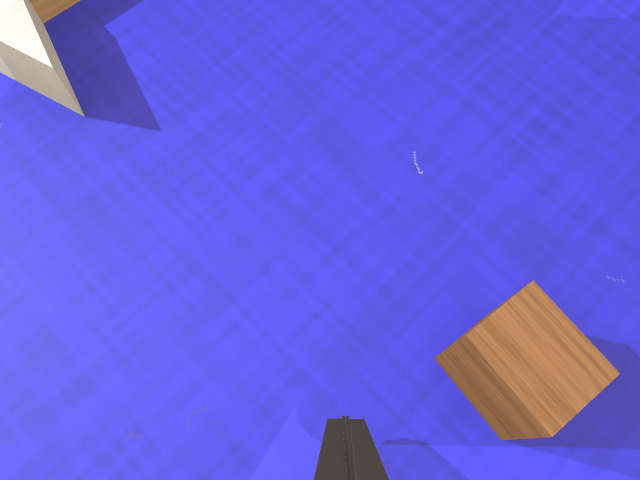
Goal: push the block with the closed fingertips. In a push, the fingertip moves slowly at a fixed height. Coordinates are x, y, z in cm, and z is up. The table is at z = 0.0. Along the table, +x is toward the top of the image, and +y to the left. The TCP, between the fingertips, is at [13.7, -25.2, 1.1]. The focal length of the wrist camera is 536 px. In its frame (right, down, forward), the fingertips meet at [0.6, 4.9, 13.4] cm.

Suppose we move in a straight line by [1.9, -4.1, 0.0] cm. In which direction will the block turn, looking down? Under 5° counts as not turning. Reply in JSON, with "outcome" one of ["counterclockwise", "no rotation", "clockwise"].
{"outcome": "clockwise"}

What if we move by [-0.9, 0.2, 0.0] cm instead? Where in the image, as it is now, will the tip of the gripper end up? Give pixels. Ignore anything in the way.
[335, 475]
